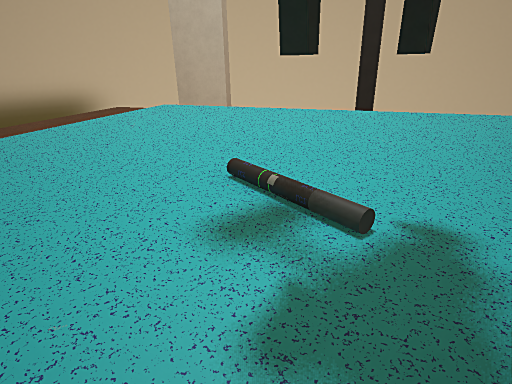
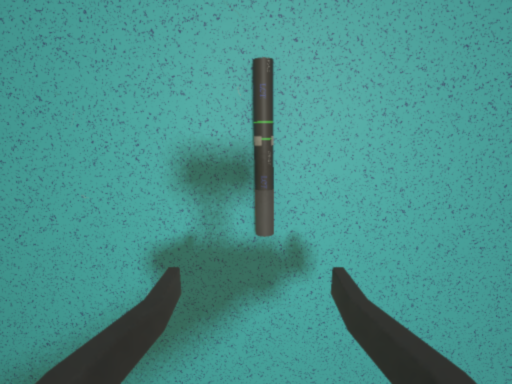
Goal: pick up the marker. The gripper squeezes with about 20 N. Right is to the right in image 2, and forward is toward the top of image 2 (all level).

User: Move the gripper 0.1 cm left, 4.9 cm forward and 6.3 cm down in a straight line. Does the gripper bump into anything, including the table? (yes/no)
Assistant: no
